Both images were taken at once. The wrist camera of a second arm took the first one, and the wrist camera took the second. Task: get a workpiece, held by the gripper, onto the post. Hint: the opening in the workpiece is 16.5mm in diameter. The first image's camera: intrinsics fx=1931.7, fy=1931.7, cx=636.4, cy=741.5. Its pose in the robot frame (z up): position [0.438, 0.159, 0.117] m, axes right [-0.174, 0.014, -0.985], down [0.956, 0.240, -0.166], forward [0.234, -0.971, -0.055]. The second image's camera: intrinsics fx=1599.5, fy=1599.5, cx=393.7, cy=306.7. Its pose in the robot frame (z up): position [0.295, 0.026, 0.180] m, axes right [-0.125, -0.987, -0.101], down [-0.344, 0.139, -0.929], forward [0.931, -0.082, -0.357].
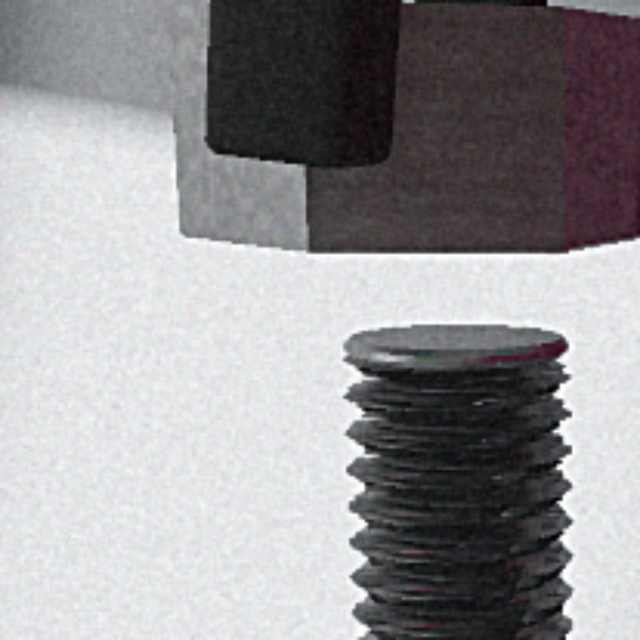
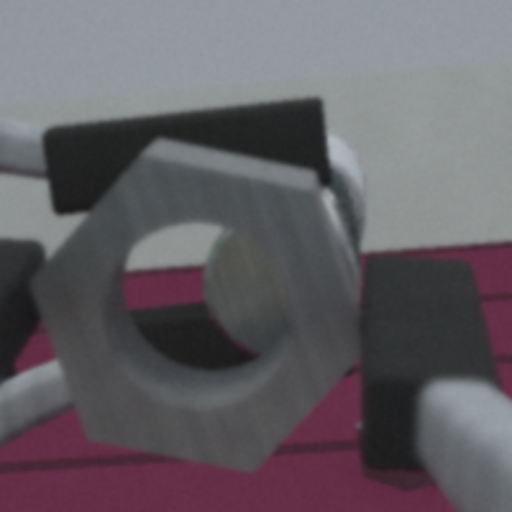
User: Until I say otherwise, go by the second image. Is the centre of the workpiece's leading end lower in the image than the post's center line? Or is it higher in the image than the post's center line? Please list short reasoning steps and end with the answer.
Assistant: Leading end at (211, 286), post at (281, 285)
Gap along the axis ≈ 6.9 mm
Pushed straight on, it lands at (217, 274)
Its miss has a component of 11.6 px toward the top of the picture
Scale that way ≈ 9.94 px/mm
Offset = 11.6 / 9.94 = 1.2 mm
Answer: higher
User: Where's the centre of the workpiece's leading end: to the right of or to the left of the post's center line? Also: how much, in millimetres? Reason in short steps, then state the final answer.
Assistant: Leading end at (211, 286), post at (281, 285)
Gap along the axis ≈ 6.9 mm
Pushed straight on, it lands at (217, 274)
Its miss has a component of 64.4 px to the left
Scale that way ≈ 10.11 px/mm
Offset = 64.4 / 10.11 = 6.4 mm
Answer: 6.4 mm left
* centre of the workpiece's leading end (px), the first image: (416, 238)
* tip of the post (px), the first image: (456, 336)
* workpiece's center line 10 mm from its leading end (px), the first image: (413, 73)
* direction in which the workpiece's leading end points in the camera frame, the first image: [-0.02, 0.95, 0.31]
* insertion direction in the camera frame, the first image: [-0.01, 0.95, 0.32]
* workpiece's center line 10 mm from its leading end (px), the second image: (202, 308)
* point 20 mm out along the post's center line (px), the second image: (271, 326)
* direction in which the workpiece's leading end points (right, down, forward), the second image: [-0.03, -0.20, 0.98]
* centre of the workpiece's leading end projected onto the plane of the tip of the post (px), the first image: (419, 347)
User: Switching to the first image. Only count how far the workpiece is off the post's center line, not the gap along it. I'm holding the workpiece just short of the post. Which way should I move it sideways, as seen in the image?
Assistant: Right.
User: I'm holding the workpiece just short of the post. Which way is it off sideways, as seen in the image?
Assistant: Left.
